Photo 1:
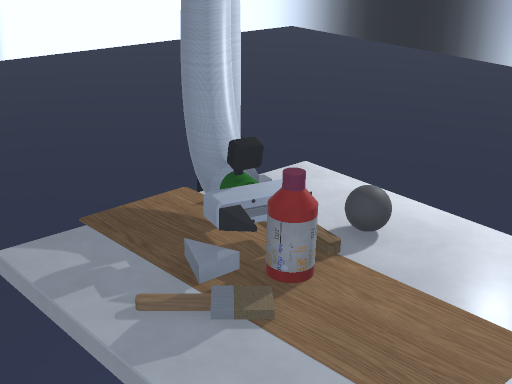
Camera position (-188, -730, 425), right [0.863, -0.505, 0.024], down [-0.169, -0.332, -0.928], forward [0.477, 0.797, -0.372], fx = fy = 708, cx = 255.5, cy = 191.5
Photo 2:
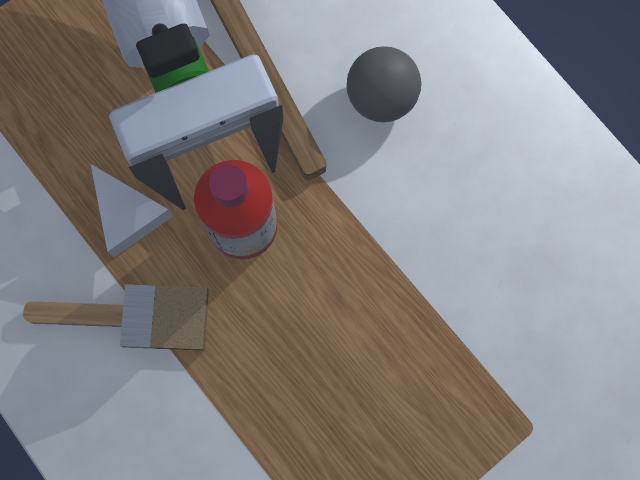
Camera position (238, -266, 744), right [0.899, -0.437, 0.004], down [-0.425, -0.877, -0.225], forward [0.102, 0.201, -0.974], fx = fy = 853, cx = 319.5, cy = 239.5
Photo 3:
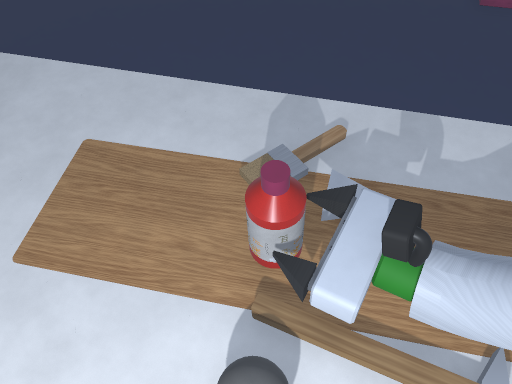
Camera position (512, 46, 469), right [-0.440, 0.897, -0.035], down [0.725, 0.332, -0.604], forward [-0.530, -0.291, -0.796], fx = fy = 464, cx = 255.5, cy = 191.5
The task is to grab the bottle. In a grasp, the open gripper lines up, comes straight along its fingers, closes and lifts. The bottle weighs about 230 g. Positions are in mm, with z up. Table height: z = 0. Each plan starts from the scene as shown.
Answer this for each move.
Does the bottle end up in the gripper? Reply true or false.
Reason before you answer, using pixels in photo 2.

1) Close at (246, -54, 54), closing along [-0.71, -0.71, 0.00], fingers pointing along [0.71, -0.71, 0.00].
Open fingertips: (198, 242) and (231, 157)
Their height above the table: 54 mm
Way in: clear.
The fingers overlap it by 10 mm from their tips.
They meet a corner or a slope.
That's too steep for friction to hold.
Answer: false

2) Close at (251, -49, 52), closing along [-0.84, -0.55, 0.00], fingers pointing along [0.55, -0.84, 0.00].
Open fingertips: (192, 231) and (242, 154)
Their height above the table: 52 mm
Way in: clear.
The fingers overlap it by 8 mm from their tips.
They only catch its edge, so the first finger pushes it aside.
Answer: false
